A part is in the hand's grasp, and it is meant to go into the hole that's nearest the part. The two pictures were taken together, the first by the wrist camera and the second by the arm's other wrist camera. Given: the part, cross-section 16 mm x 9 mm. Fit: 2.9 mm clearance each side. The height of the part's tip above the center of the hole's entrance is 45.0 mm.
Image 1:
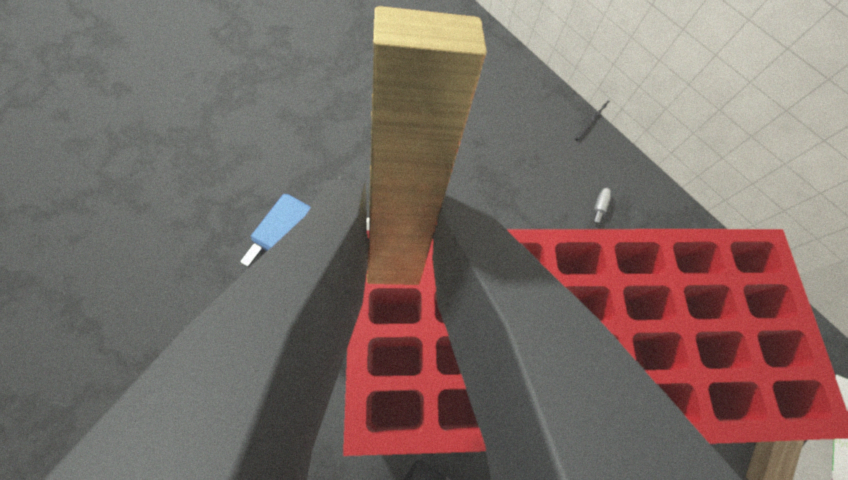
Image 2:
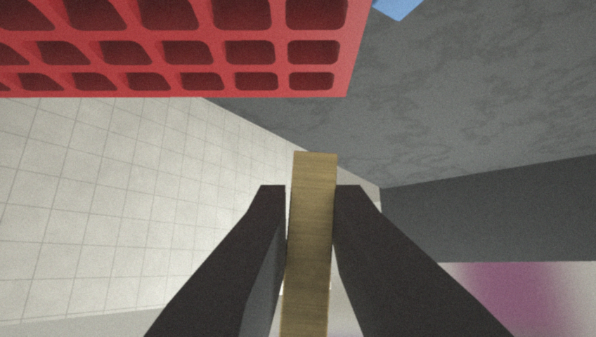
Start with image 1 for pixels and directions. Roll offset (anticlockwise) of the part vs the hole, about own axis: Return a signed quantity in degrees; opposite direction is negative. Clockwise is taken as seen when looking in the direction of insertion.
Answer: -0.4

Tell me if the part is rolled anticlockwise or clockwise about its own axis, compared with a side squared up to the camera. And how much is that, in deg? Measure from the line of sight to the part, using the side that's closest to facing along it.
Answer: anticlockwise, 7.4°

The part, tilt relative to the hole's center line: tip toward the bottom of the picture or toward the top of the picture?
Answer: down

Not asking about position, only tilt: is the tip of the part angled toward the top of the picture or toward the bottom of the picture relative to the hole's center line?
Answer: down

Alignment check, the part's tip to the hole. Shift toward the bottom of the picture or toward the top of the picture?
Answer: down

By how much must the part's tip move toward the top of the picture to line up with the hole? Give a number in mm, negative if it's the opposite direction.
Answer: -1.4

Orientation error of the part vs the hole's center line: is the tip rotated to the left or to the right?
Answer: left

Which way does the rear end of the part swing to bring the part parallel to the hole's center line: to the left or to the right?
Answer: left
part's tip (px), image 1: (393, 271)
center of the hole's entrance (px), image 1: (395, 305)
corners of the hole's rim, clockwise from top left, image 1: (368, 288), (421, 287), (422, 323), (367, 324)
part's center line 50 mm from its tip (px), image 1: (410, 162)
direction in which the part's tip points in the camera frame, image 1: [-0.13, 0.51, 0.85]
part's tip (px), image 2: (315, 154)
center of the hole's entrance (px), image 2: (313, 53)
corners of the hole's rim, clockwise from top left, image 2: (286, 40), (341, 39), (336, 64), (287, 64)
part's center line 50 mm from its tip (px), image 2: (305, 295)
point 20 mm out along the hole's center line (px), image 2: (314, 94)
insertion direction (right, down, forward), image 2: [0.00, -0.95, 0.32]
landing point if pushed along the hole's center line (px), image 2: (312, 55)
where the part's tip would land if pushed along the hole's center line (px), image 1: (395, 302)
